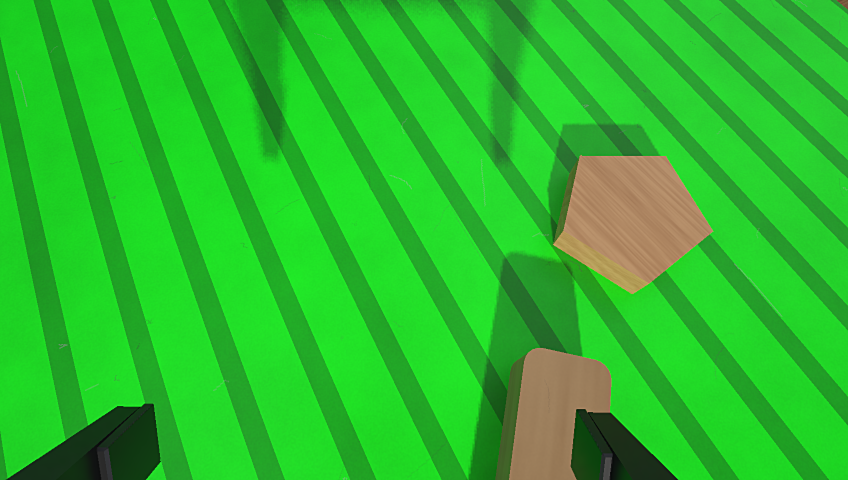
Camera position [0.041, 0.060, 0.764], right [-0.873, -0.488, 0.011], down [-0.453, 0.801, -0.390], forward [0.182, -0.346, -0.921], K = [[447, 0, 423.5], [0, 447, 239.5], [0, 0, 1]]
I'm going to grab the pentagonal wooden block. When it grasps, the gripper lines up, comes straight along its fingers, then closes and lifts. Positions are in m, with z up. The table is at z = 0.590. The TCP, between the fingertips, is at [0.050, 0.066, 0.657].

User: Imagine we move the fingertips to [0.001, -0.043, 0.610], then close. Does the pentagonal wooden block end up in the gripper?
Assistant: No

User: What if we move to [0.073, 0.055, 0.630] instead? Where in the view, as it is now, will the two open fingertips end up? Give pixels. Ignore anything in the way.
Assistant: [173, 355] and [484, 359]

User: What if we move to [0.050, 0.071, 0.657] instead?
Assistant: [143, 452] and [564, 457]

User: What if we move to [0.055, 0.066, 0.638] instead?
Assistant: [185, 423] and [534, 427]

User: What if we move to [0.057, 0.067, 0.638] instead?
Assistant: [176, 422] and [525, 426]

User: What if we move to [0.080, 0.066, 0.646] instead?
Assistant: [92, 369] and [449, 374]

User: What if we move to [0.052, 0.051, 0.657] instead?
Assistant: [198, 367] and [590, 372]

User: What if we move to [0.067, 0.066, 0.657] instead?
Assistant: [103, 393] and [505, 399]
